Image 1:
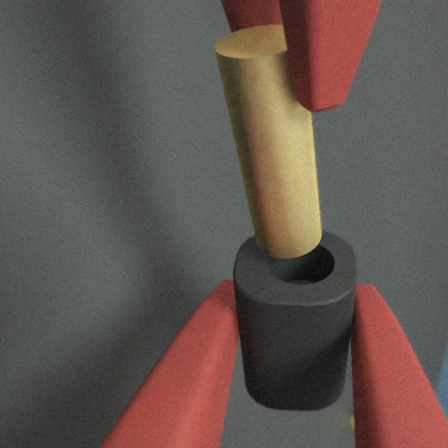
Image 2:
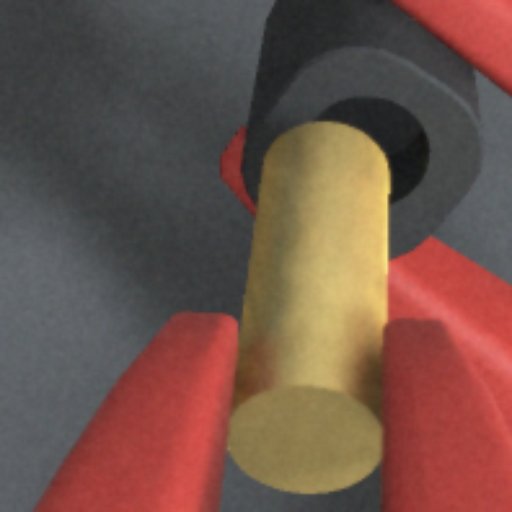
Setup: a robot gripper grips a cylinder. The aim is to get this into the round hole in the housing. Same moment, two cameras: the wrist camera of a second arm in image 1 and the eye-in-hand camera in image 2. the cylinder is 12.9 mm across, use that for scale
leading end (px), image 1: [288, 236]
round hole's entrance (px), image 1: [301, 261]
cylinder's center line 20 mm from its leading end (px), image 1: [274, 144]
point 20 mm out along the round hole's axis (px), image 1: [302, 170]
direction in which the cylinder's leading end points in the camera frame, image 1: [0.10, 0.70, 0.70]
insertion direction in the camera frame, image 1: [0.00, 0.74, 0.67]
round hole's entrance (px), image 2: [366, 154]
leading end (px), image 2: [325, 174]
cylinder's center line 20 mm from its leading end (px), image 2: [315, 305]
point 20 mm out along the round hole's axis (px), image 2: [363, 259]
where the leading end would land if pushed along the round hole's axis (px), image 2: [326, 156]
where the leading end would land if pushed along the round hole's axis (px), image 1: [288, 251]
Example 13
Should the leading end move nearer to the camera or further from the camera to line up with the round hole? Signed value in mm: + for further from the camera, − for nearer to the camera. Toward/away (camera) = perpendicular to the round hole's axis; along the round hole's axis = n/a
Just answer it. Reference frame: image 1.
-3.3
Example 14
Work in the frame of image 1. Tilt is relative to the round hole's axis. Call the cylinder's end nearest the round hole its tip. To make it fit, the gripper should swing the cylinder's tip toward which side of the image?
Left
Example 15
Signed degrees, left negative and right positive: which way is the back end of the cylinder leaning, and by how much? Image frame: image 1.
-6°
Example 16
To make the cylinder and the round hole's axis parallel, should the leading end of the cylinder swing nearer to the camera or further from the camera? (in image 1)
nearer
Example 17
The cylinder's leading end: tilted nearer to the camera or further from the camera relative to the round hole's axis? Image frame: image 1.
further
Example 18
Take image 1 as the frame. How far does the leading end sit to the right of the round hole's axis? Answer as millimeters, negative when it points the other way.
-2.4
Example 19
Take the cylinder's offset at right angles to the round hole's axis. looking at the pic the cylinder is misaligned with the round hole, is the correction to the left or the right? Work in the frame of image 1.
to the right
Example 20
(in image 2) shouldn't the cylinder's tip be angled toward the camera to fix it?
no
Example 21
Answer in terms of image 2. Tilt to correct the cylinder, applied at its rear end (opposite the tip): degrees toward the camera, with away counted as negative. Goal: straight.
7°
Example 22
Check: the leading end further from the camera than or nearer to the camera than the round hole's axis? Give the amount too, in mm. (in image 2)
further, 0.5 mm
